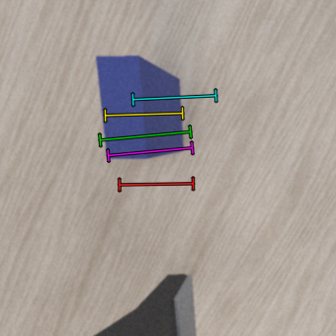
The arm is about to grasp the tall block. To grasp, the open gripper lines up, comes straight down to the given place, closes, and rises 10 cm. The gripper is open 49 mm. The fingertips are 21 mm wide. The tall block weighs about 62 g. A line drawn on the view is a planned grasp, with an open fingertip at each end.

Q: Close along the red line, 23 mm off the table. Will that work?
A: No.
